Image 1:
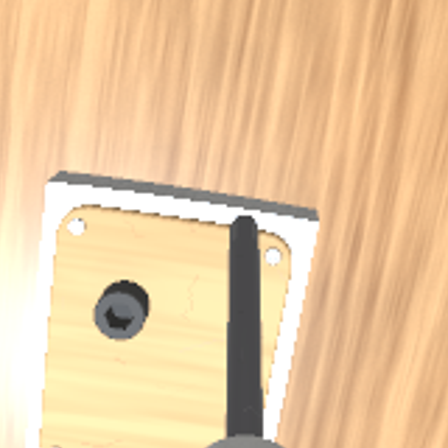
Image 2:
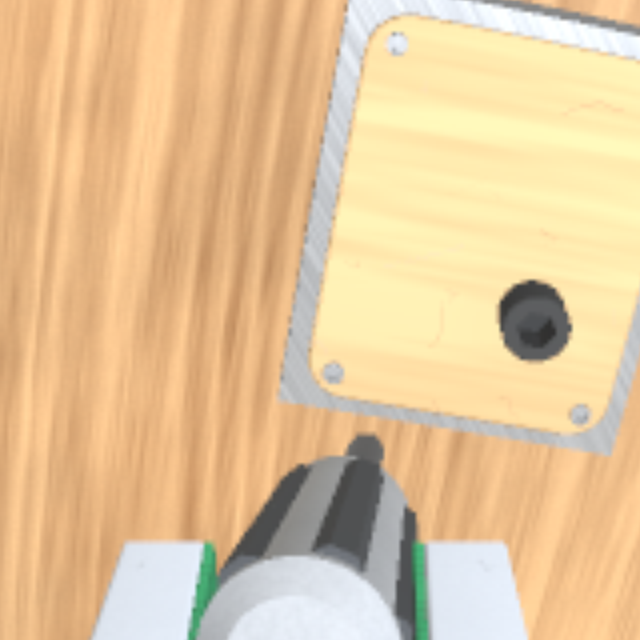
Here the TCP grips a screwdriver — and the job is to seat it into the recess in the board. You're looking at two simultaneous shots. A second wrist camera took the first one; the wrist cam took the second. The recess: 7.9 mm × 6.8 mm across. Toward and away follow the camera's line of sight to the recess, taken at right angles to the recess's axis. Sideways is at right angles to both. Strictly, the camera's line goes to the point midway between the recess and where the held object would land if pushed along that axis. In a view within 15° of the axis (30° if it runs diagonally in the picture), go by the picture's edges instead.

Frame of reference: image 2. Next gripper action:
Tilt the screwdriver's back end 20 degrees away from the camera, pivoting on its leading end. Twist it 11 degrees clockwise, as seen from its back end. Move the screwdriver 0.0354 m right and 0.0188 m towards the camera. Then push it straight in.
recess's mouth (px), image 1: (119, 316)
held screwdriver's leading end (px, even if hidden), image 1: (244, 225)
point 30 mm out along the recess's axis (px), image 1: (97, 360)
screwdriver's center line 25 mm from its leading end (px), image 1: (244, 287)
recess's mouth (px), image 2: (536, 330)
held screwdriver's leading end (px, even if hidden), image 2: (366, 449)
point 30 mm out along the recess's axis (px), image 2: (556, 396)
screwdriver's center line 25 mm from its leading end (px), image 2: (360, 467)
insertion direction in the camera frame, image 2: [-0.01, -0.49, 0.87]
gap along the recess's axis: 0.0023 m
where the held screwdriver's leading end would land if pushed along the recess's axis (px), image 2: (366, 443)
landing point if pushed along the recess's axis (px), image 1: (244, 223)
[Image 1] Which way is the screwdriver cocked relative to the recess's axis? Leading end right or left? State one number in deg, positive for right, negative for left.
-10
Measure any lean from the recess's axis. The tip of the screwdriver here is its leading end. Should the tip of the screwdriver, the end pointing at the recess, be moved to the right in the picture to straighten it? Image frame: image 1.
Yes
